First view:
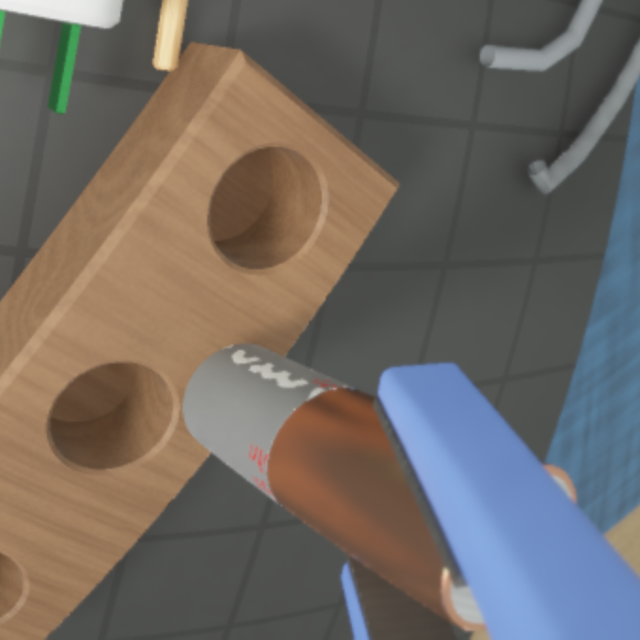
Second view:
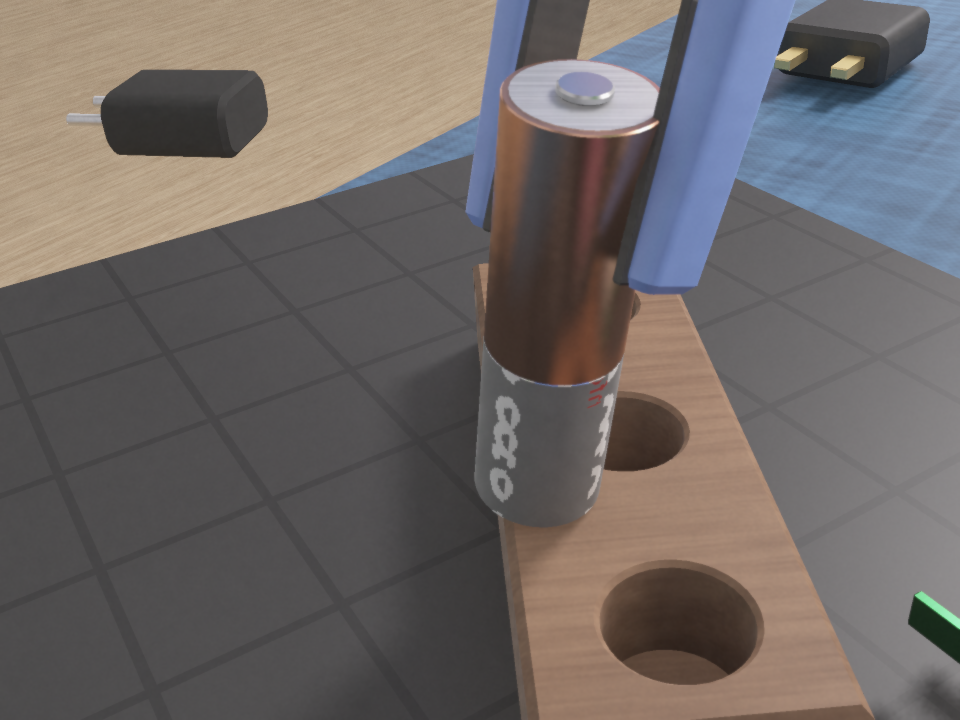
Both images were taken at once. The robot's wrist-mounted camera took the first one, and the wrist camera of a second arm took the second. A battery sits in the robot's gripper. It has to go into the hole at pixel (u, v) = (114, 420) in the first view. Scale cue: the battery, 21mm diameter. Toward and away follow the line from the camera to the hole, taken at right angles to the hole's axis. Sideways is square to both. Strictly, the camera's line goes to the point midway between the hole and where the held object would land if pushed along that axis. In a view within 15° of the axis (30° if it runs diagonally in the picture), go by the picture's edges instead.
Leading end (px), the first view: (235, 397)
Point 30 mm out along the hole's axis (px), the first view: (180, 515)
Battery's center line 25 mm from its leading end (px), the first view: (308, 441)
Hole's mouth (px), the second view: (621, 429)
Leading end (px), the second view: (537, 480)
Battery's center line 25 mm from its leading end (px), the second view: (550, 367)
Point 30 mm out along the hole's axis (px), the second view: (624, 282)
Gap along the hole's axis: 1.7 mm
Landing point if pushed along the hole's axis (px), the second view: (537, 488)
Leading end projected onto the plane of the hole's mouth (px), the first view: (231, 393)
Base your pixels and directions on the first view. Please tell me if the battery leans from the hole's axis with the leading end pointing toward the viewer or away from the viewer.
Away
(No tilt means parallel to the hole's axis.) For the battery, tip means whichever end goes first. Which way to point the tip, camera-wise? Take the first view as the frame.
Toward the camera.
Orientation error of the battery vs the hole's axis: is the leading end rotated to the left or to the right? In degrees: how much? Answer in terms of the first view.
Left, 5.8°
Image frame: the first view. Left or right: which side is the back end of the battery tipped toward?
Right
